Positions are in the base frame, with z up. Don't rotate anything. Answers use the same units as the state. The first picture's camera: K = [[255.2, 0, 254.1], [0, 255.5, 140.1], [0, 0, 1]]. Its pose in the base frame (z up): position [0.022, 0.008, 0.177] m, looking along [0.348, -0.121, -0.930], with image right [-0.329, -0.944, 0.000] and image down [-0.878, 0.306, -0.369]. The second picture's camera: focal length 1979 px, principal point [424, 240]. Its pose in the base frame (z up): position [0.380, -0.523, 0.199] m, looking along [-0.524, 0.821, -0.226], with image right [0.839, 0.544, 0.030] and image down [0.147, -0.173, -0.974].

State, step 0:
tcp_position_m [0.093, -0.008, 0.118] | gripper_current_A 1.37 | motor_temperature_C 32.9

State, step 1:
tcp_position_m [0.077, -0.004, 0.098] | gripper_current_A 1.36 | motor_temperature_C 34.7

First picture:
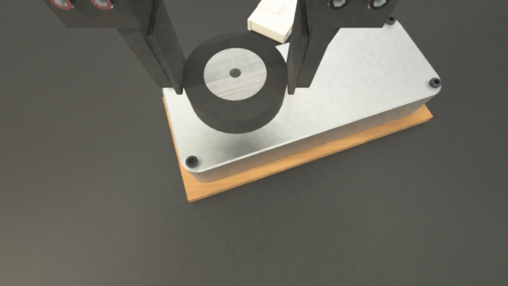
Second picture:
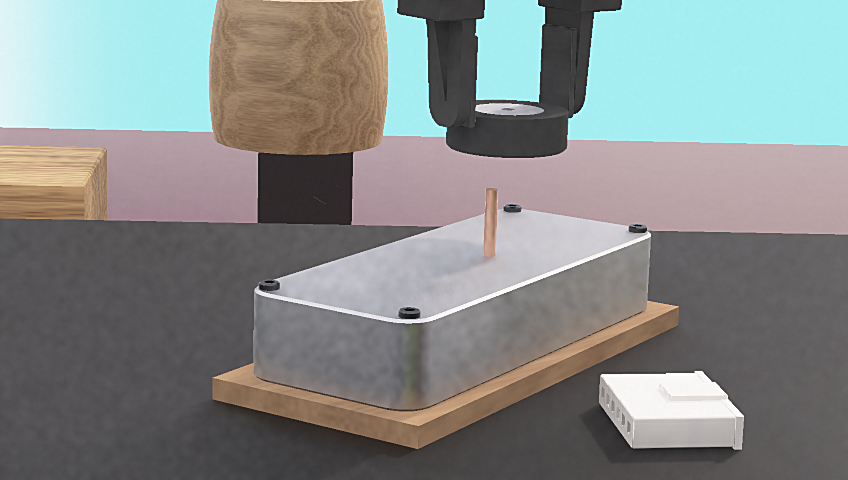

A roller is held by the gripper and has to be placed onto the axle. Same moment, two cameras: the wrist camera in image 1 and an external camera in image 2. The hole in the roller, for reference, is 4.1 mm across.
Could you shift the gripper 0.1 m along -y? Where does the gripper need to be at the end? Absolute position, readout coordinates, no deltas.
[0.077, -0.104, 0.098]
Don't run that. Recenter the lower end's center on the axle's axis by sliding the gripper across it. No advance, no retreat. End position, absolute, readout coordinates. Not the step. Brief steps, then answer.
Now at [0.077, -0.004, 0.098]
Move by [0.014, -0.031, 0.000]
x: 0.077 + 0.014 = 0.091
y: -0.004 - 0.031 = -0.035
z: 0.098 + 0.000 = 0.098
Answer: [0.091, -0.035, 0.098]
